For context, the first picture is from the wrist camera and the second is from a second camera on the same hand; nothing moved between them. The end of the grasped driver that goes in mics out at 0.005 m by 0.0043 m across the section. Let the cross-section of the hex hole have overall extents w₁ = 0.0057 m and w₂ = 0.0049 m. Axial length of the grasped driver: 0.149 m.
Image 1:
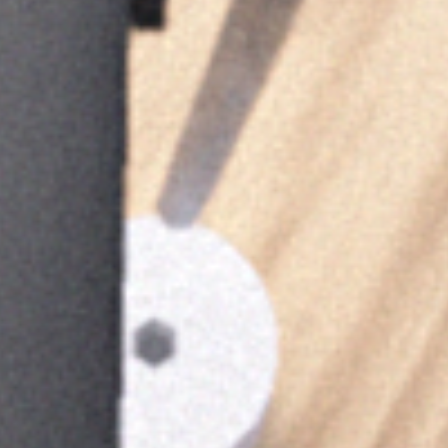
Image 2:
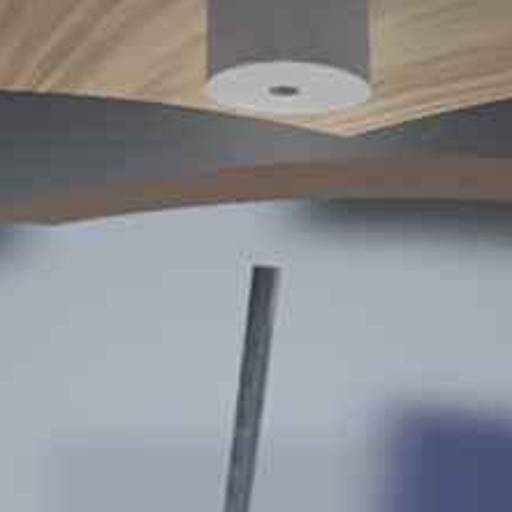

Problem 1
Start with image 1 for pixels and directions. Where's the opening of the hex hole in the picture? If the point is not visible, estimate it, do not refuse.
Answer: (154, 342)
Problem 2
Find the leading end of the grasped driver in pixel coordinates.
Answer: (178, 209)
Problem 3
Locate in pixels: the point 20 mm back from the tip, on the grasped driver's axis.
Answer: (204, 148)
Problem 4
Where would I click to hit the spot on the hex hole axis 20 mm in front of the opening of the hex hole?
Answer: (154, 290)
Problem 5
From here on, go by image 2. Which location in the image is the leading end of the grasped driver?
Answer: (267, 266)
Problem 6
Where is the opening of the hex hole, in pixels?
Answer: (284, 91)
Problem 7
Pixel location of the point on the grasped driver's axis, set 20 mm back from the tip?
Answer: (253, 380)
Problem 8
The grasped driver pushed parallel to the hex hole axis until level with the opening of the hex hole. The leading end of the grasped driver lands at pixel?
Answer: (268, 98)
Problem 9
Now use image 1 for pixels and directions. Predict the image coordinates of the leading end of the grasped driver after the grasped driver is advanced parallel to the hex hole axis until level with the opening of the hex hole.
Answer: (176, 299)
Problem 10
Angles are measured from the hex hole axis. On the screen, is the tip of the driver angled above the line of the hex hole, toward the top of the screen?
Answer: Yes
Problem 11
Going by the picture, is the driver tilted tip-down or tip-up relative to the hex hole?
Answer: tip-up
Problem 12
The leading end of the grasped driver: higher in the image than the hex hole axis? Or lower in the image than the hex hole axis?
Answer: higher
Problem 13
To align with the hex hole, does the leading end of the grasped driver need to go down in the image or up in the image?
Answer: down
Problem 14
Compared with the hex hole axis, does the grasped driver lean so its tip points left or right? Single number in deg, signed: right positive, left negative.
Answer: -6.0
